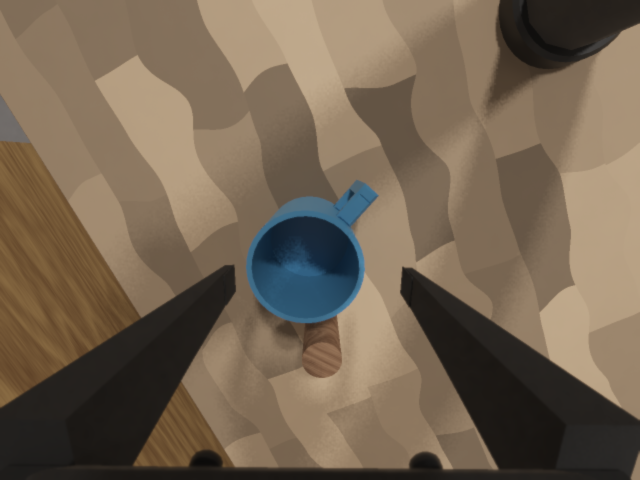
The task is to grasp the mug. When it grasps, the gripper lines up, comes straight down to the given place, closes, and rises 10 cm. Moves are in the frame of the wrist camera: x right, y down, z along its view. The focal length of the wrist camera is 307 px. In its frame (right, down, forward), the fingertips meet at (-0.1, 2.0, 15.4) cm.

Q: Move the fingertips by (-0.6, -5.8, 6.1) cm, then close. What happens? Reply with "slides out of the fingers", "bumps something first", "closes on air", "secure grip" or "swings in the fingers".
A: bumps something first
